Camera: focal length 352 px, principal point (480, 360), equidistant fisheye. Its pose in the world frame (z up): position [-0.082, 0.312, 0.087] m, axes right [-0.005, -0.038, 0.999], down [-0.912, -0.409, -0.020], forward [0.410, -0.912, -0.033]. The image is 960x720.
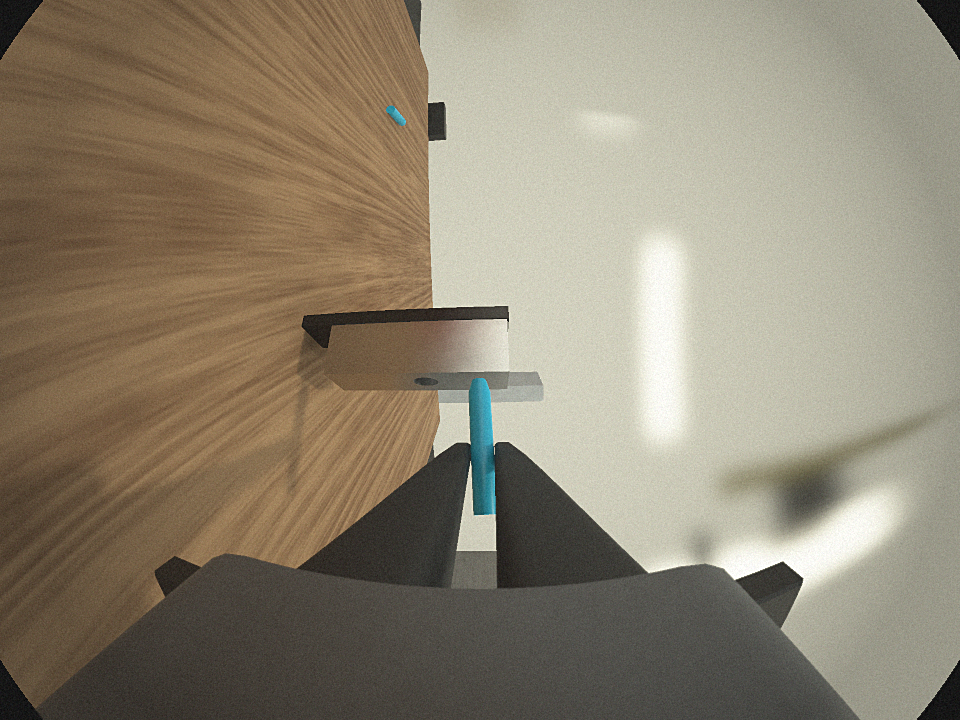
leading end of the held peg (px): (478, 380)
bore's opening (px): (425, 381)
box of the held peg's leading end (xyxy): [471, 377, 485, 383]
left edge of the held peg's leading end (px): (471, 380)
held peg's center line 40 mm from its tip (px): (484, 488)
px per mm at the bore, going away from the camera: 0.8
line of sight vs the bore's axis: 71°
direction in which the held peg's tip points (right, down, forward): [-0.05, -0.90, 0.44]
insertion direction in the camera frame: [-0.01, -0.93, 0.38]
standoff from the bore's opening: 5 mm
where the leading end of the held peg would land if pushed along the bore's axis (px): (478, 369)

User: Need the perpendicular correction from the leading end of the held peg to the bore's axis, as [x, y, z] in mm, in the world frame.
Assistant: [0.5, -14.1, -23.0]

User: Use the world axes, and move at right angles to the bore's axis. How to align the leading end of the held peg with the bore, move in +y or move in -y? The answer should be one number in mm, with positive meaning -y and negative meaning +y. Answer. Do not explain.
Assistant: 14

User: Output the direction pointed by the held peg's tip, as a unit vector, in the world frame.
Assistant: [1.00, -0.03, -0.04]

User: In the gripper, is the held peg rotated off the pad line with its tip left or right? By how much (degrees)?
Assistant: left, 2°

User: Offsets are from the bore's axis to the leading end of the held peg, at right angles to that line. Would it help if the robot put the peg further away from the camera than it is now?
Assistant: Yes

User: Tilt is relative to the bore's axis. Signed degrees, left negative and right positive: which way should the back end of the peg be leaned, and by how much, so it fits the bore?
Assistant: -2°
